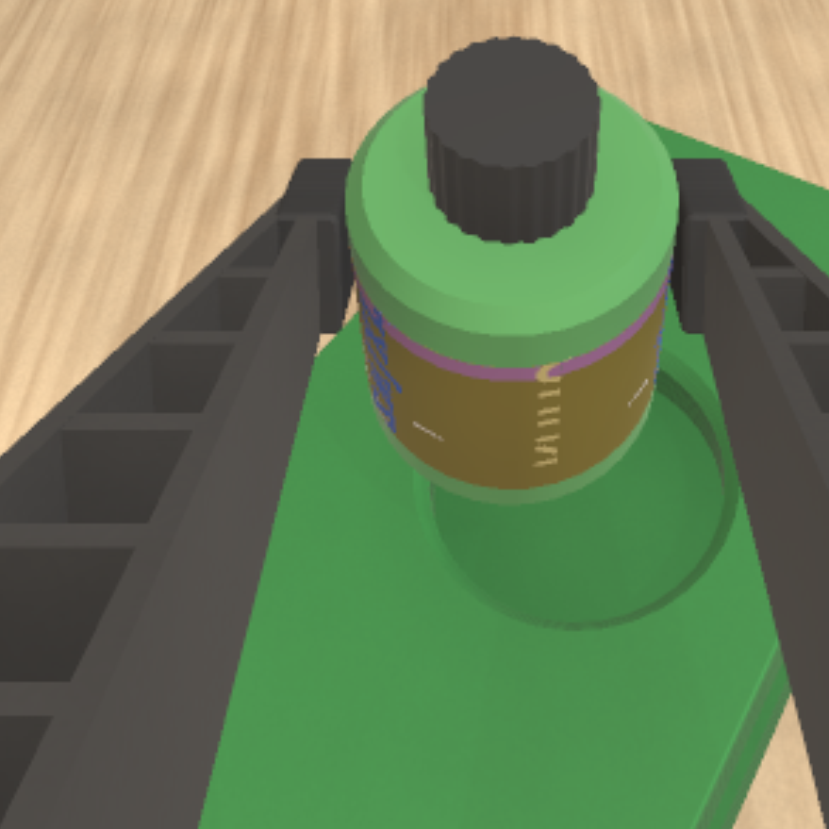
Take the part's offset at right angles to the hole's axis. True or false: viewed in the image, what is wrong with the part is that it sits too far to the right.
False
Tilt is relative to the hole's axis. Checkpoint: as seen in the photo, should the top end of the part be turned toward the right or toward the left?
left
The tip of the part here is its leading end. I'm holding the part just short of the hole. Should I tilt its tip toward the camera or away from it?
Toward the camera.
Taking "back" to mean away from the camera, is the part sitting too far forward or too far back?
too far back
